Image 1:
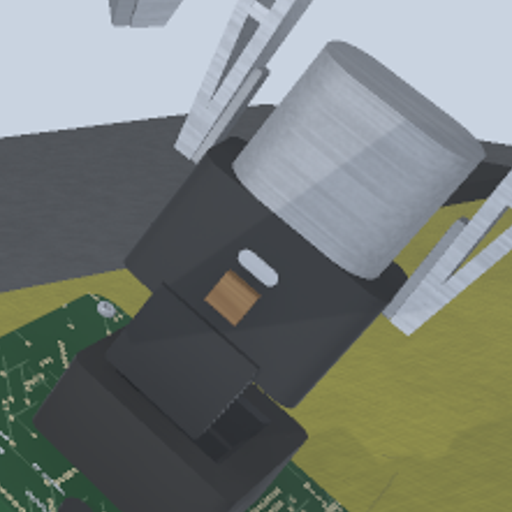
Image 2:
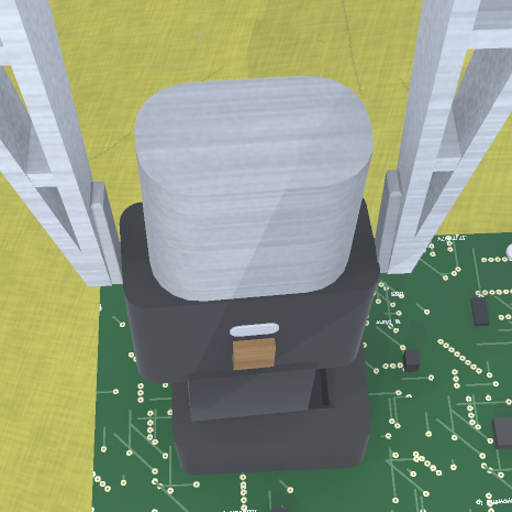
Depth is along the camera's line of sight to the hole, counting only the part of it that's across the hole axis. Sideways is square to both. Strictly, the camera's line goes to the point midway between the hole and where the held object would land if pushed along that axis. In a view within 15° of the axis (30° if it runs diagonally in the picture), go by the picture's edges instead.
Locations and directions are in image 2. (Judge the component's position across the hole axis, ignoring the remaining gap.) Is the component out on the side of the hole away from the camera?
No
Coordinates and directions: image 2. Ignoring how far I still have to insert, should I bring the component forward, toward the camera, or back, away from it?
I should bring it back.
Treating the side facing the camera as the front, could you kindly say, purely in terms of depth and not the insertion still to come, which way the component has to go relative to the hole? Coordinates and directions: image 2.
Toward the back
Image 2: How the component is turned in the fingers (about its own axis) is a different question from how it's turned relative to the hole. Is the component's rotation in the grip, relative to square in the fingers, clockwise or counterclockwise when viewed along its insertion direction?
Counterclockwise
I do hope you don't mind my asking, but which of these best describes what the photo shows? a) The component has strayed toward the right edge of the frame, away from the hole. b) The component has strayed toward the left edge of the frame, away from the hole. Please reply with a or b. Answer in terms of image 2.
b
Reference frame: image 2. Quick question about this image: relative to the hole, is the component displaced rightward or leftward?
It's displaced leftward.
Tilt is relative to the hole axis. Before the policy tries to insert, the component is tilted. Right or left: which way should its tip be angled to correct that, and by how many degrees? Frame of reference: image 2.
Right, 3 degrees
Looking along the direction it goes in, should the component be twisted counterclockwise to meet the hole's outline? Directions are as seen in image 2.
No.
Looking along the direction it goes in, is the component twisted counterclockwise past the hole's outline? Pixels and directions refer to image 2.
Yes.
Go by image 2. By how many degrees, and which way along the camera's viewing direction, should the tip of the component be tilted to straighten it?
2° away from the camera
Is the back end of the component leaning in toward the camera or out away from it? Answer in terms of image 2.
away
